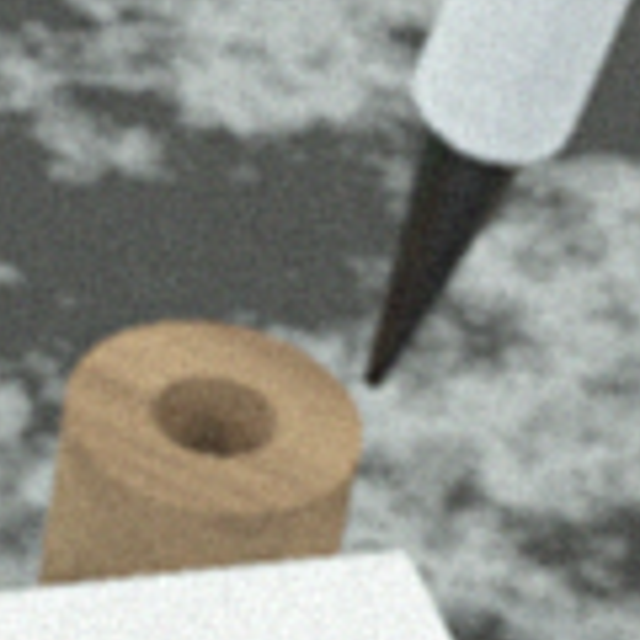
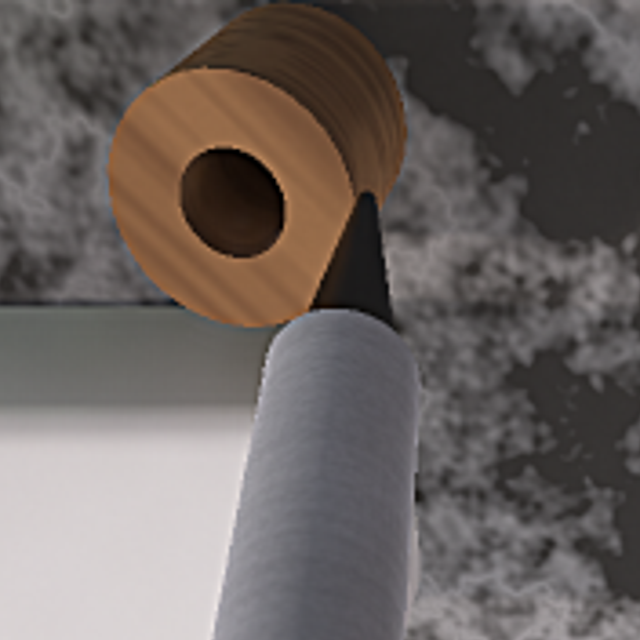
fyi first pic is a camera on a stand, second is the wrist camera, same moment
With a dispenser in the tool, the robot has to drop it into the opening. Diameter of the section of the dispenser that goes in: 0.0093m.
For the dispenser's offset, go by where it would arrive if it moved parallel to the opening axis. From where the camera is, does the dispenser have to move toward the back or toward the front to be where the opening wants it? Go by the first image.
front
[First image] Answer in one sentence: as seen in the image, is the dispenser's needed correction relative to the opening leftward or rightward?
Its needed correction is leftward.
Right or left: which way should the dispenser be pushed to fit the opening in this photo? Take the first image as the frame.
It should be pushed to the left.
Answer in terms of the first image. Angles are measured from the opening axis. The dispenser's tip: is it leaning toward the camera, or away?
away
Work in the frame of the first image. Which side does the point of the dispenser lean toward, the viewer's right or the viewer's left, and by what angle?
The viewer's left, 9°
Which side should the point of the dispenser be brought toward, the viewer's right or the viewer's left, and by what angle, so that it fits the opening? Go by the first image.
The viewer's right, 9°
